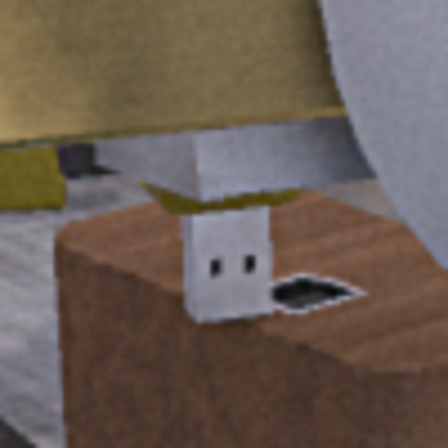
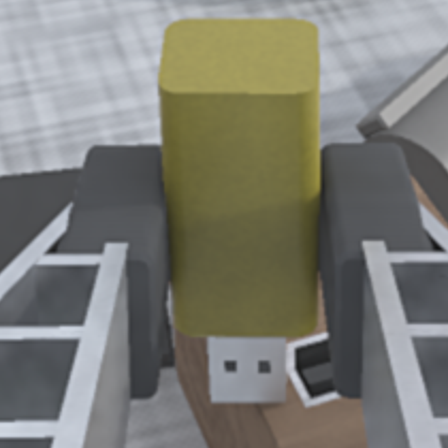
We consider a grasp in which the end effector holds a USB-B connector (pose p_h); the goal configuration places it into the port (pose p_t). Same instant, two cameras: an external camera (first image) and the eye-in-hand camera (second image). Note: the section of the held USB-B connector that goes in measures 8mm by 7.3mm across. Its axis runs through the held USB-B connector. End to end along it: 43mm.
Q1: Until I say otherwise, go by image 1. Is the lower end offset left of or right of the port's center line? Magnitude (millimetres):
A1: Left, 8.1 mm

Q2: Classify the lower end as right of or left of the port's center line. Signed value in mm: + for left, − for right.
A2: 8.1

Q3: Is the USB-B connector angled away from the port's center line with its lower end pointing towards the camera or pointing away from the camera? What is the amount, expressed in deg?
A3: 0.0 degrees
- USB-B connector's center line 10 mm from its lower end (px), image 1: [221, 213]

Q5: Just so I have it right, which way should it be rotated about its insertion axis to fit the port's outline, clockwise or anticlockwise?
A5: Anticlockwise

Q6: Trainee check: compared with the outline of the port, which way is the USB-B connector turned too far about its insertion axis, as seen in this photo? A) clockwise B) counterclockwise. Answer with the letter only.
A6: A
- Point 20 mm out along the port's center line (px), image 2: [334, 228]

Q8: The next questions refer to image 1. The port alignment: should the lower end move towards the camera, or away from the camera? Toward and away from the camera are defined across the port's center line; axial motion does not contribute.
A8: Away

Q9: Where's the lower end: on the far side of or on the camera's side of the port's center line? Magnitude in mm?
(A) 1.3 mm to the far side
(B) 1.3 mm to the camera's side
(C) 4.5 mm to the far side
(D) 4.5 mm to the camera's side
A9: D
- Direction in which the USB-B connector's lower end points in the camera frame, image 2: [0.02, 0.81, 0.59]

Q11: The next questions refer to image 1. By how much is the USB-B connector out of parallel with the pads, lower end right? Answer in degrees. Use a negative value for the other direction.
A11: 1.0
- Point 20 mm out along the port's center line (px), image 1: [297, 101]
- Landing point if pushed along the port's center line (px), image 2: [249, 378]
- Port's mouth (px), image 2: [332, 364]
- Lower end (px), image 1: [225, 308]
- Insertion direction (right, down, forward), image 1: [0.01, 0.84, 0.54]
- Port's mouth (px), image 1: [302, 293]
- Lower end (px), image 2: [249, 377]
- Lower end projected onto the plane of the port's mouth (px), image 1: [225, 309]

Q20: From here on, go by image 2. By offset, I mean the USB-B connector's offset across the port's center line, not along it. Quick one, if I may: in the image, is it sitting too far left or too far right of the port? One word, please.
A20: left
